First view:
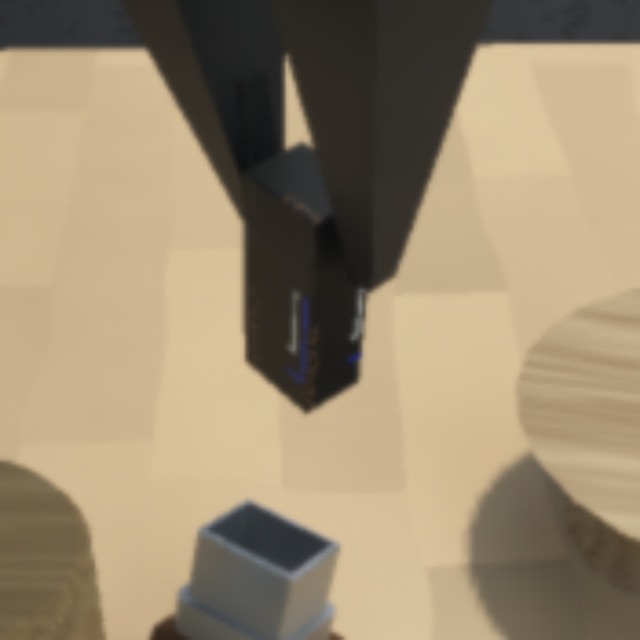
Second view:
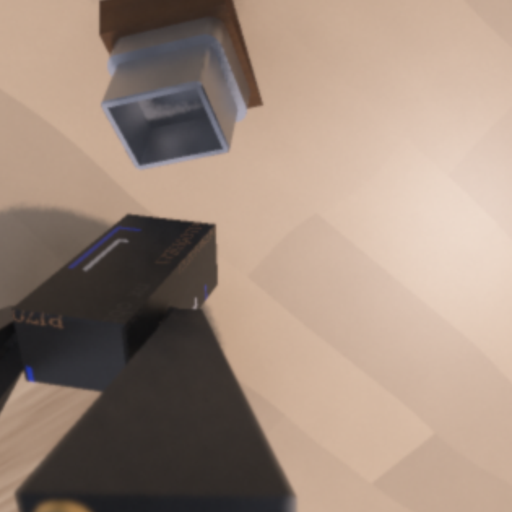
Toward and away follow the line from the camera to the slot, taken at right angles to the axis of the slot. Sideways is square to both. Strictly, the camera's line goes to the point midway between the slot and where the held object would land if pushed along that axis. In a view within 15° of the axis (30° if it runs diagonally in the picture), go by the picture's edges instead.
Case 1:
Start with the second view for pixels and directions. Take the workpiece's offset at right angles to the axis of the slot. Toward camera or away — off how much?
3.7 mm away from the camera.

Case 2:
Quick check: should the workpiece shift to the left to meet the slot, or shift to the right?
It should shift to the left.

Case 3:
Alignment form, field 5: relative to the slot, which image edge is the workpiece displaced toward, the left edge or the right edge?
Right edge

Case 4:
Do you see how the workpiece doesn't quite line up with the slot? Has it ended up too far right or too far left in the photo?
It's ended up too far right.

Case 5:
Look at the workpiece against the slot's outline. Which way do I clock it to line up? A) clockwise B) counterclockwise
B

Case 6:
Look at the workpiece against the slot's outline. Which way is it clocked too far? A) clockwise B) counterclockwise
A

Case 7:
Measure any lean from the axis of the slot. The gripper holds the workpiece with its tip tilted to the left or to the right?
The tip is tilted to the right.

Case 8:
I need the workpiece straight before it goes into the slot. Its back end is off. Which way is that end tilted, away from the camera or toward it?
Toward the camera.

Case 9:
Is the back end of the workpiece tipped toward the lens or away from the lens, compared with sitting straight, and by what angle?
Toward the lens, 15°

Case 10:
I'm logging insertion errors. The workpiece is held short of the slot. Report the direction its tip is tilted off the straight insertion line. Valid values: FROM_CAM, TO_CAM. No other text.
FROM_CAM
